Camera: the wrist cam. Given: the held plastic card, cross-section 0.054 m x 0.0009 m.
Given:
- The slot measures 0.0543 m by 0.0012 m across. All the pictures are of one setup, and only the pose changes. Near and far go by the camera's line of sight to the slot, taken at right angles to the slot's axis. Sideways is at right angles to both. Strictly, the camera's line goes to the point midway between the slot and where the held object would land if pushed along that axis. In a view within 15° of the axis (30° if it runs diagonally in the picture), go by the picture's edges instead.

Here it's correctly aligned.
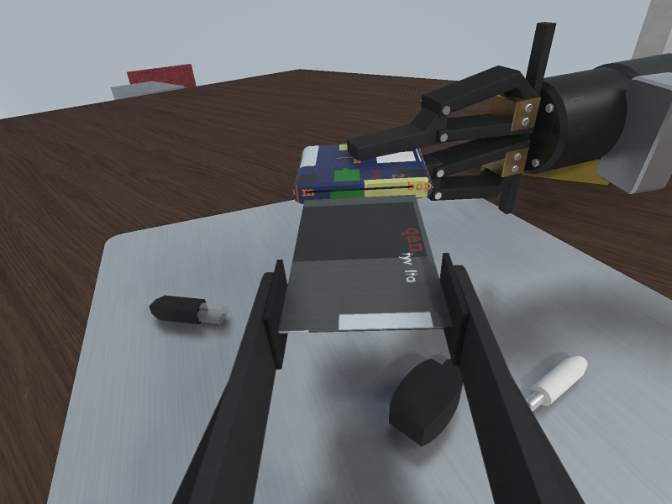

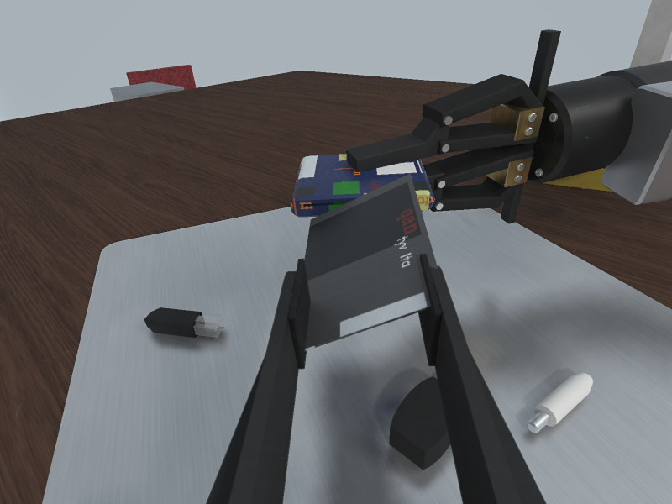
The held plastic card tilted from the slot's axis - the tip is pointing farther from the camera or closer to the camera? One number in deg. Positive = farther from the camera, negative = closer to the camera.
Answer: 0
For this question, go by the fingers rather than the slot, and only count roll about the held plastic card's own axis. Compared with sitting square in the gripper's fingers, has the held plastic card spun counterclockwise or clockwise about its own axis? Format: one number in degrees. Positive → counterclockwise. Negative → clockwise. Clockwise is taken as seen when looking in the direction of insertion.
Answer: 25
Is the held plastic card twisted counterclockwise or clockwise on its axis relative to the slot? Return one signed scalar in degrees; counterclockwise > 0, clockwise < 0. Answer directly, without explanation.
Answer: 25

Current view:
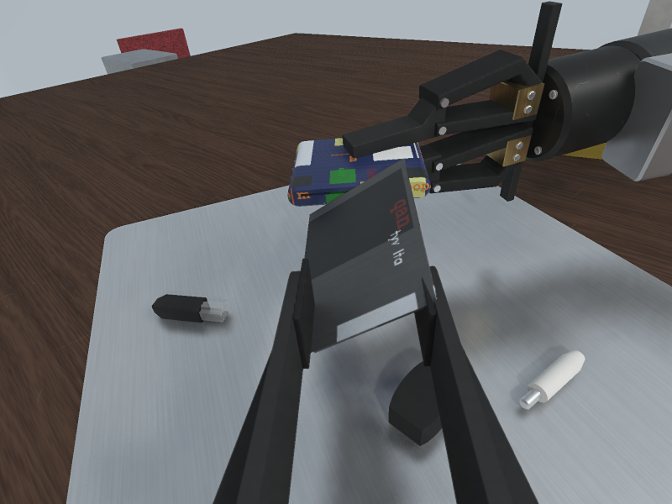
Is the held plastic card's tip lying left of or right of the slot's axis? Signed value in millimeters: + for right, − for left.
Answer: -0.3
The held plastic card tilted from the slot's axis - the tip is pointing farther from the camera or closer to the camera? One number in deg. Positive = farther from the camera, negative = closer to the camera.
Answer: 0
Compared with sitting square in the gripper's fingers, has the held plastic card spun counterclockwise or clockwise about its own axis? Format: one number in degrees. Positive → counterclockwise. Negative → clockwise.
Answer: 32
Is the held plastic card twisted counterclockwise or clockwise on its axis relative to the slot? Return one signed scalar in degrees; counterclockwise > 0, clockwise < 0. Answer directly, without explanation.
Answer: 30

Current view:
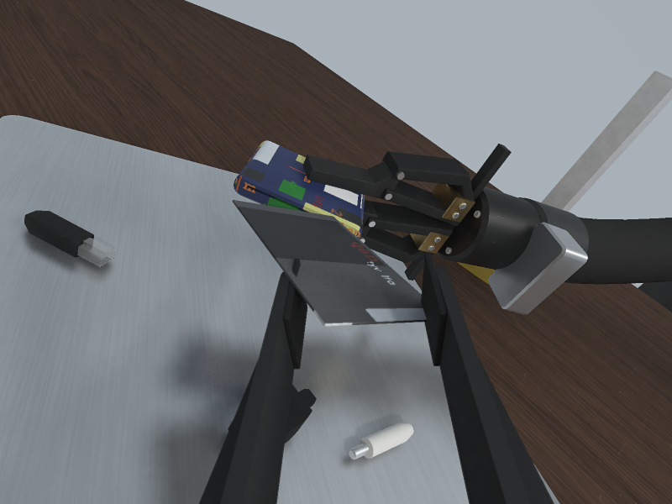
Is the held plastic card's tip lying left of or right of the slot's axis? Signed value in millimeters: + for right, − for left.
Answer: -4.4
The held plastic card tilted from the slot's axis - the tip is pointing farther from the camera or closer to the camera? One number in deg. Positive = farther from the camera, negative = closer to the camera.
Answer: 15
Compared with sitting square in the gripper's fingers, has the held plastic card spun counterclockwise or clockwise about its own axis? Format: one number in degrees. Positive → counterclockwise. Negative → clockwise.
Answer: -28
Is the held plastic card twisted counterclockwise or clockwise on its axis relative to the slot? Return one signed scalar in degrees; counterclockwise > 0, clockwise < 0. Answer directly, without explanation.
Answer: 0

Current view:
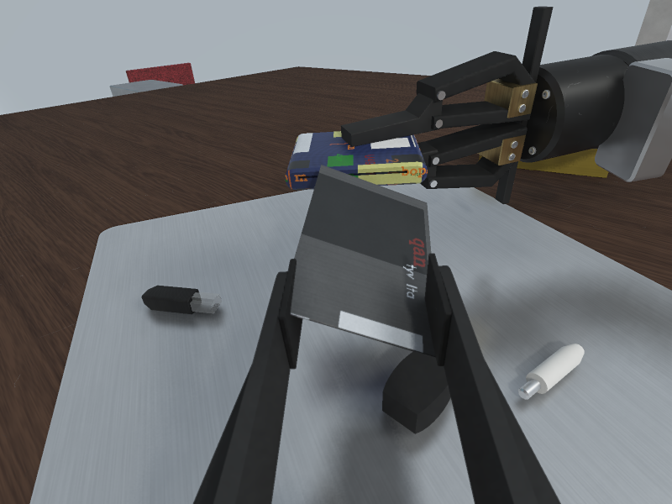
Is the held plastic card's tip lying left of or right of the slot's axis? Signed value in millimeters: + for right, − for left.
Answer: 10.6
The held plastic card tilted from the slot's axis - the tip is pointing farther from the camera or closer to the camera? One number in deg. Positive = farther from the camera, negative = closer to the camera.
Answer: -6
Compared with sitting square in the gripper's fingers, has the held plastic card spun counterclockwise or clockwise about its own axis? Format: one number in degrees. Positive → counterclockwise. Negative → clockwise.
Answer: -23
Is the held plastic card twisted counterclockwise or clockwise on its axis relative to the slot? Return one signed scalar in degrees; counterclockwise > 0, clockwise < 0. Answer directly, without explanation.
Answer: -23

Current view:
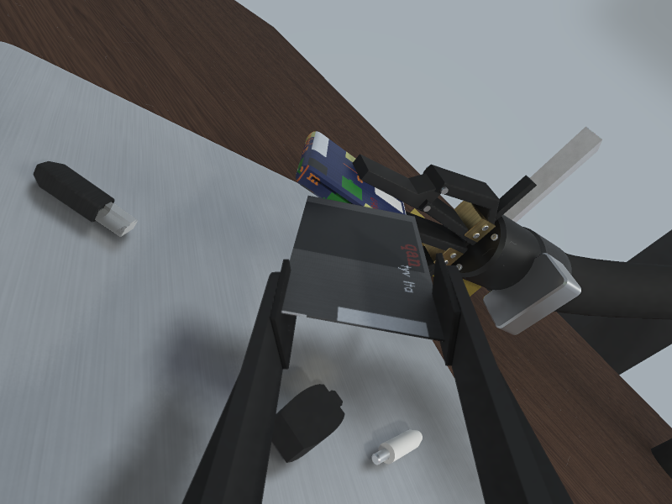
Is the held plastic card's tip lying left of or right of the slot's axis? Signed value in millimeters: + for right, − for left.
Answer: 2.7
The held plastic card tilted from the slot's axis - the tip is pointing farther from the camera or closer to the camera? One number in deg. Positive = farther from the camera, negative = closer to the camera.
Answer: 3
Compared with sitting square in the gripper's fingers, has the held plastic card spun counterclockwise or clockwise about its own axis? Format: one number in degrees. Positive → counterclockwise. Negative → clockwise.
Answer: -15
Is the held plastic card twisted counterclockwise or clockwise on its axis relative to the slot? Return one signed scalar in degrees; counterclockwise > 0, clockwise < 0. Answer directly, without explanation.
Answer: 26

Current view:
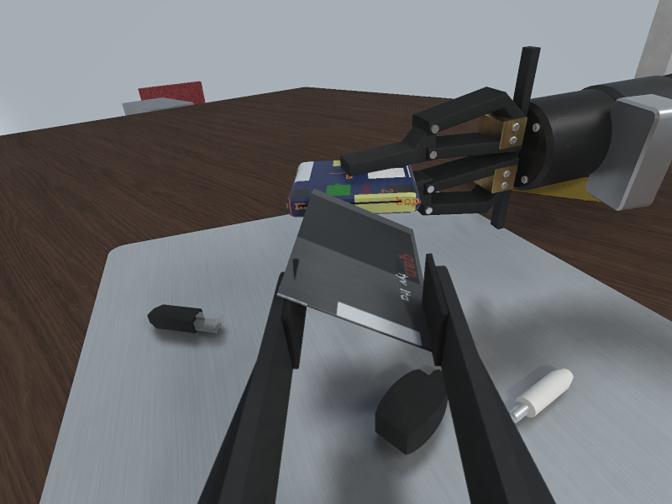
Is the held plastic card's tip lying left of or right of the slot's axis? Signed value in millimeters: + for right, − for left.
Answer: 7.4
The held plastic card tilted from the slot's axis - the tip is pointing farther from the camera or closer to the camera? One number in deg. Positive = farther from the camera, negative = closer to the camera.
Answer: 4
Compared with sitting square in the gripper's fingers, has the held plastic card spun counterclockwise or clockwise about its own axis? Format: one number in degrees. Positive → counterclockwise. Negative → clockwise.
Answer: -26
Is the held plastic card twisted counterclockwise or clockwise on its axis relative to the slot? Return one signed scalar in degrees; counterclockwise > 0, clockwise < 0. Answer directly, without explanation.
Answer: -26

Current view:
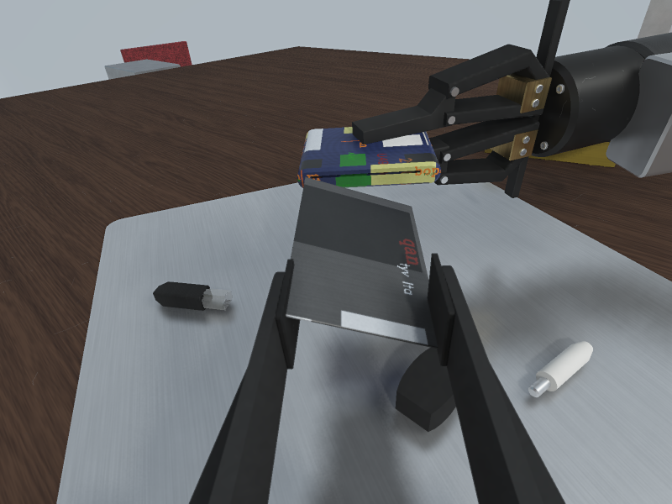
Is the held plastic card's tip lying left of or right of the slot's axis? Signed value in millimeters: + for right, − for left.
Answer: -3.3
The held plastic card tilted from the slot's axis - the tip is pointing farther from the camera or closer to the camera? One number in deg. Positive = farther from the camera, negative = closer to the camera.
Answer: 0
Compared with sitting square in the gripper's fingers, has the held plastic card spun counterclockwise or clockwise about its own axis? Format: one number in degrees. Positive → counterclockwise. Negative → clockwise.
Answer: -21
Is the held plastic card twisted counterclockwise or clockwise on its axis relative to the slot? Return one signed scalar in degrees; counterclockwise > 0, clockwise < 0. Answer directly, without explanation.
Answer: -21
